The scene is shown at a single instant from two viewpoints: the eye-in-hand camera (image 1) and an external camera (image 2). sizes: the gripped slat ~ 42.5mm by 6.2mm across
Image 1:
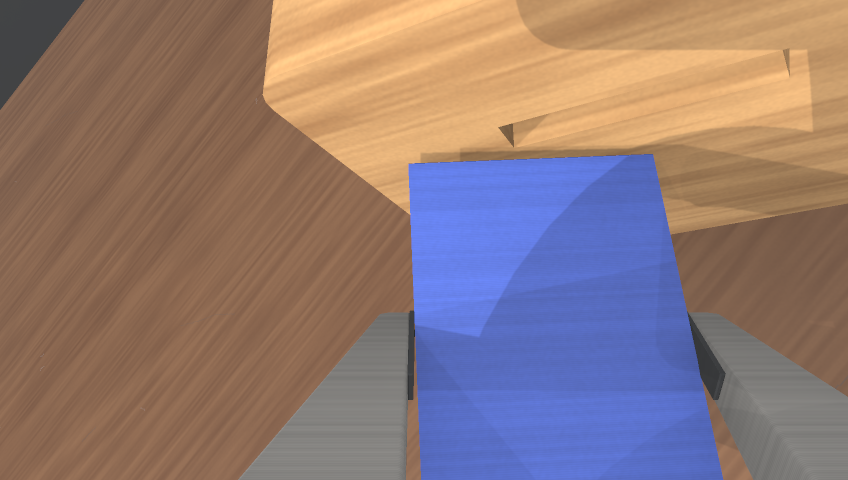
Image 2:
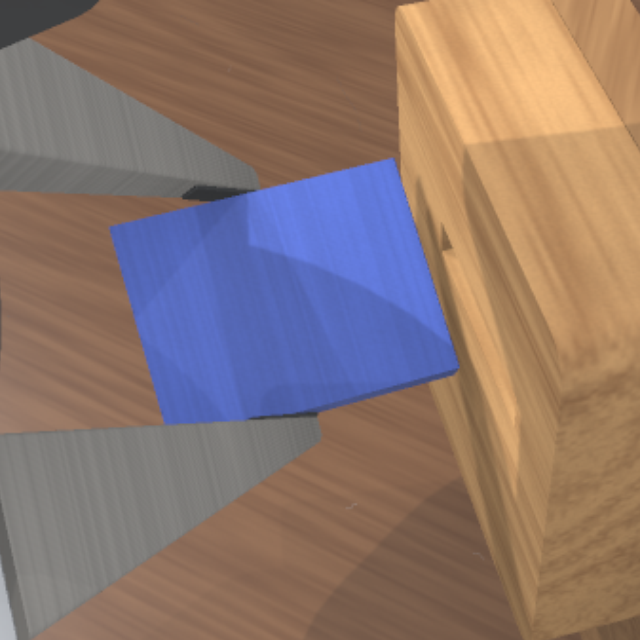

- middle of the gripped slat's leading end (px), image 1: (528, 167)
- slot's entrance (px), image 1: (635, 104)
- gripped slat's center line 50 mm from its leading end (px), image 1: (565, 463)
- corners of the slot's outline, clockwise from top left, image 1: (497, 127), (789, 48), (789, 78), (514, 148)
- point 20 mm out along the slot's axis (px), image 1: (651, 217)
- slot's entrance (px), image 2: (476, 319)
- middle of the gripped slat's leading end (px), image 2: (424, 266)
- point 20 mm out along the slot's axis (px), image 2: (368, 344)
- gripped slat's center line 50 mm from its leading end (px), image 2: (167, 333)
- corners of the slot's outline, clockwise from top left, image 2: (441, 221), (516, 398), (514, 427), (441, 251)
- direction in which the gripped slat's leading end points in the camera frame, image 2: [0.95, -0.27, 0.16]
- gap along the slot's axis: 0.40 cm
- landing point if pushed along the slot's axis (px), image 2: (444, 262)
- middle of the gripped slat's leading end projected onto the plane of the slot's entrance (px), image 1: (526, 147)
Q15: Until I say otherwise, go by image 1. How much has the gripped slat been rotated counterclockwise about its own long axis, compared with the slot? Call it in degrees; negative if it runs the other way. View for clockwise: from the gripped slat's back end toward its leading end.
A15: -28
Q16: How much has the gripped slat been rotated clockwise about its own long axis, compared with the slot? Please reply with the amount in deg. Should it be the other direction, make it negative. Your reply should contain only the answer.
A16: 28
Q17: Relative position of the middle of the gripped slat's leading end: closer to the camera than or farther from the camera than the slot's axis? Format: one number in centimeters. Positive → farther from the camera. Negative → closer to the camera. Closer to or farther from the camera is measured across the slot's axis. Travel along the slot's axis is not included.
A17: 0.90
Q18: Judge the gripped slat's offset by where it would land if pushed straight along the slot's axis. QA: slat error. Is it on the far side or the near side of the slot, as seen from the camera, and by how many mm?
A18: Far side, 9.0 mm
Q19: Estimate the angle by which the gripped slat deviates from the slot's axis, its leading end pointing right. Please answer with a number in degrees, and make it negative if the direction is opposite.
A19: -3
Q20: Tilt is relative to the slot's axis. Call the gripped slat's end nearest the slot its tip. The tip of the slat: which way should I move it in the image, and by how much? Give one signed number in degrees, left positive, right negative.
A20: -3°
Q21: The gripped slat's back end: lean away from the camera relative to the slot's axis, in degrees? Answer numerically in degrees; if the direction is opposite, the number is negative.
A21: -1
